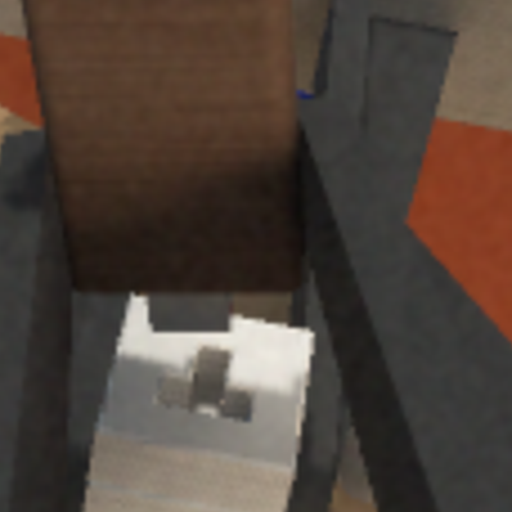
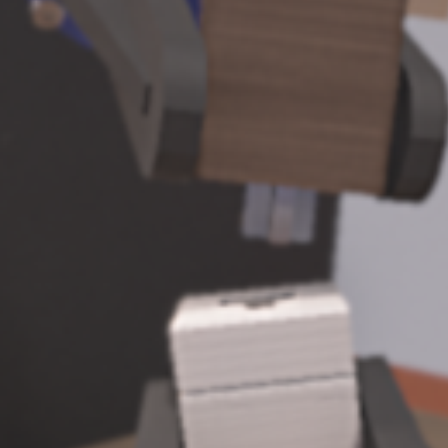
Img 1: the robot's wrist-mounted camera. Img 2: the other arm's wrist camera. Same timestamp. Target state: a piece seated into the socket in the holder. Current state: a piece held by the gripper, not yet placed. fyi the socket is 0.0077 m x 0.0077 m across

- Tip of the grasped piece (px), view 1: (194, 305)
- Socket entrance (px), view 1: (209, 377)
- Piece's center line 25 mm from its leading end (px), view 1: (167, 65)
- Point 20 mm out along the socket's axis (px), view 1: (245, 205)
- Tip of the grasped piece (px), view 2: (277, 239)
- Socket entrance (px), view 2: (259, 302)
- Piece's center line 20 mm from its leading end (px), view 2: (300, 30)
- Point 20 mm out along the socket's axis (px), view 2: (236, 100)
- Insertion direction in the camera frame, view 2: [0.11, 0.97, 0.22]
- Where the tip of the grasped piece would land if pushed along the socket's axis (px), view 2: (284, 302)
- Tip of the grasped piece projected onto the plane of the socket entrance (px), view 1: (184, 356)
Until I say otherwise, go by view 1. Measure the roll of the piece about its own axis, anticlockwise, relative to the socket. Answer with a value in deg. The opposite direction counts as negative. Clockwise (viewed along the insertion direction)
3.5
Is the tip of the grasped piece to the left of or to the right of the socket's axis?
Left
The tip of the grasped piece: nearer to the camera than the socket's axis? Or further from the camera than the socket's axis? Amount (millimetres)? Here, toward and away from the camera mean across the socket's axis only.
Further, 1.9 mm
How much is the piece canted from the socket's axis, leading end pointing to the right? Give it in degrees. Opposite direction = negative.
12.6
